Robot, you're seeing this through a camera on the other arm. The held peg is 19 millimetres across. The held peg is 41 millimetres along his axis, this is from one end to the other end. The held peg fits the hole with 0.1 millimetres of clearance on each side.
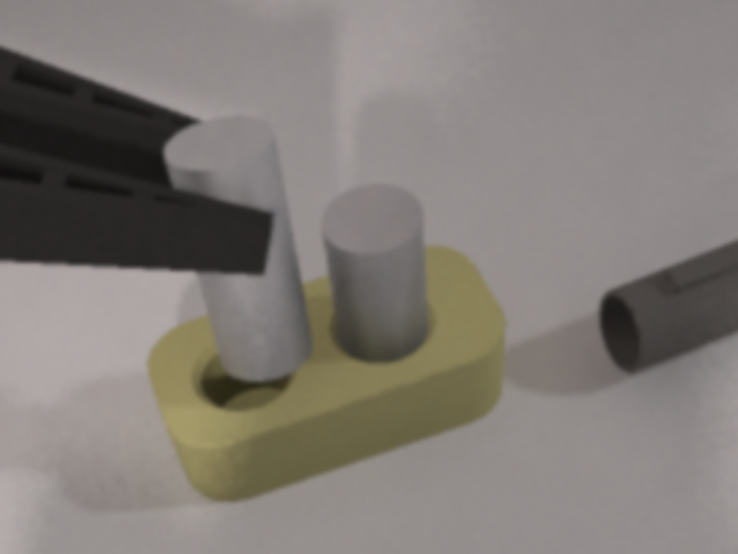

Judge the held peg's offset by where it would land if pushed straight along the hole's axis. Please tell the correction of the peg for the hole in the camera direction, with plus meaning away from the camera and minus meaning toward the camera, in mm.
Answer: +1.3 mm
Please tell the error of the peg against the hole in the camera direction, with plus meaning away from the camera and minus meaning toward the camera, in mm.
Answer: -1.3 mm
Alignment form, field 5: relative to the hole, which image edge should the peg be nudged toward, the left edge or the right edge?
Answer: Left edge
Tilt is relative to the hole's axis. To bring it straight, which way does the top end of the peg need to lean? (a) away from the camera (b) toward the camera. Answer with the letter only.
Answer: b
